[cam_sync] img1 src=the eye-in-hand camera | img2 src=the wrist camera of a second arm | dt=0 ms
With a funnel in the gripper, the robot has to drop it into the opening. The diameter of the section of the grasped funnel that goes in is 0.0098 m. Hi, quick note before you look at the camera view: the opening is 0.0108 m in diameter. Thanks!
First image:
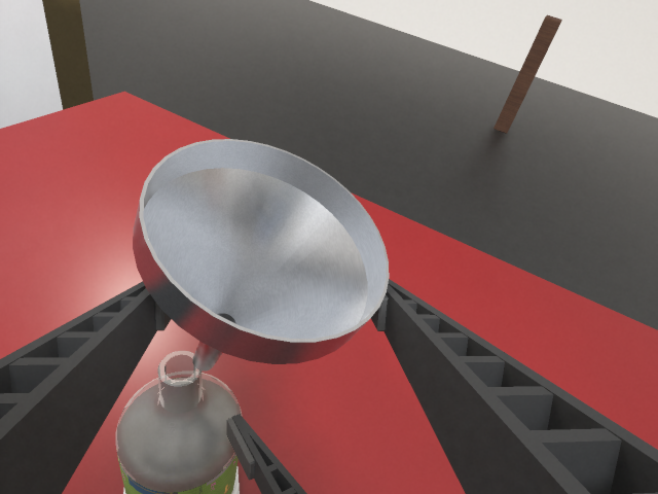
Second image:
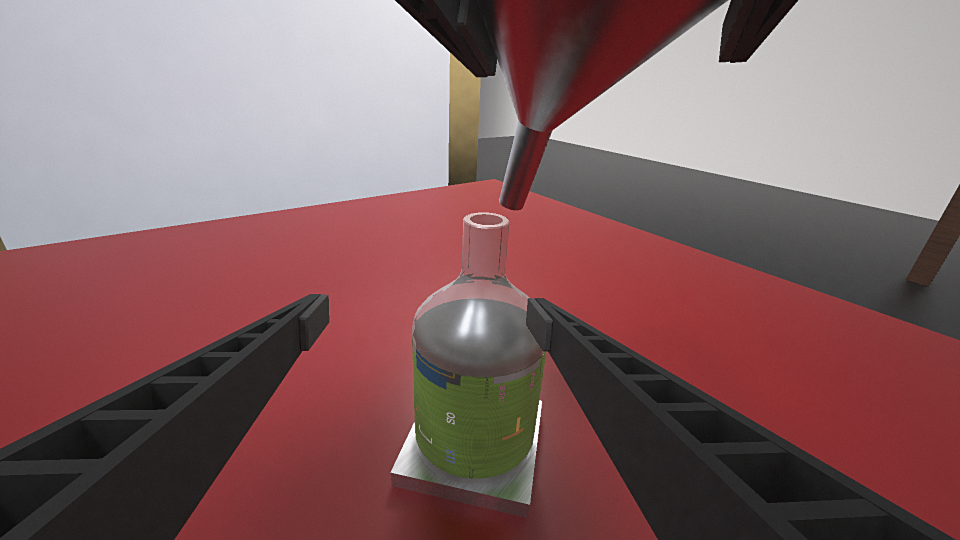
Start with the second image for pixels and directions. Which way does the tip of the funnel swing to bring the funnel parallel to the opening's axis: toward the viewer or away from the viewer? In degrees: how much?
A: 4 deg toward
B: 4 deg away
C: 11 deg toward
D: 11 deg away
C
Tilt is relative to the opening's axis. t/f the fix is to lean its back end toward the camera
false
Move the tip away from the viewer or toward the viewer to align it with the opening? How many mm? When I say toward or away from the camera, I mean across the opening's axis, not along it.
4 mm away
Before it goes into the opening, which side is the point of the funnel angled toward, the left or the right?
It's angled toward the left.
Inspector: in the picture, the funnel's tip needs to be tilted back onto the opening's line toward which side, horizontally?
Right
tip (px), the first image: (203, 360)
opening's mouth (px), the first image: (180, 367)
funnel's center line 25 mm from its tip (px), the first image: (223, 324)
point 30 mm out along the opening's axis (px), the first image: (179, 311)
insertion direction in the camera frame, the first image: [-0.20, 0.76, 0.62]
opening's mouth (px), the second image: (486, 219)
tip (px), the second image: (511, 203)
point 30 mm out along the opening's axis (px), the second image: (491, 122)
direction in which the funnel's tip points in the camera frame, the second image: [-0.22, 0.76, 0.61]
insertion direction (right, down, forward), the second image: [-0.05, 0.89, 0.44]
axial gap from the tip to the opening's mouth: 7 mm
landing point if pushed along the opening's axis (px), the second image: (509, 225)
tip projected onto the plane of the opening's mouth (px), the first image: (203, 372)
